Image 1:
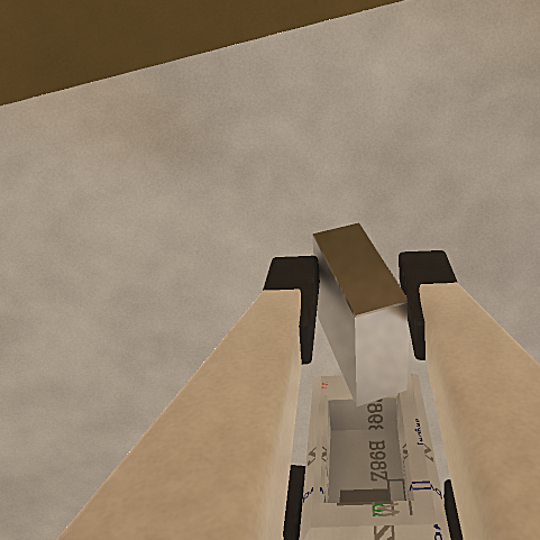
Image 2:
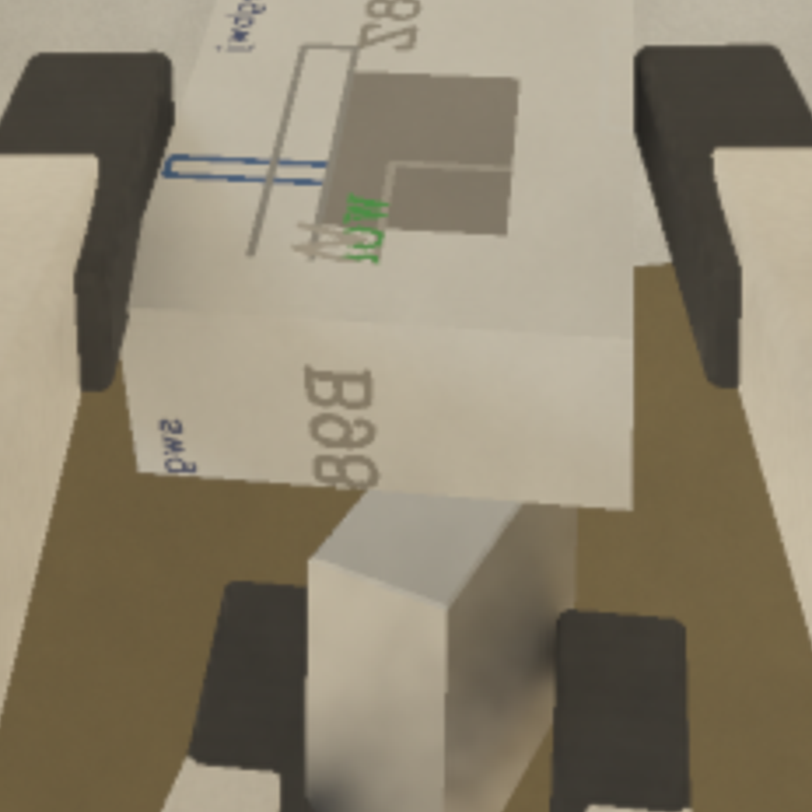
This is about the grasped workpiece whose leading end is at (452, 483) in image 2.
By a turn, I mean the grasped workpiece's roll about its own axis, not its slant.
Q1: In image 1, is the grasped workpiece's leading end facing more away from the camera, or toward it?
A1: Away
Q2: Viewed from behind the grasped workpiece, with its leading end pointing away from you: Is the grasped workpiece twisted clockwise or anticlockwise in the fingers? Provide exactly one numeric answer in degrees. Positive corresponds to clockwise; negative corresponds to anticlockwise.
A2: -19
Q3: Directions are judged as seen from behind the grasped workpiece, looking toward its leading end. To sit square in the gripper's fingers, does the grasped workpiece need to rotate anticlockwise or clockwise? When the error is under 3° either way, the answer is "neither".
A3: Clockwise
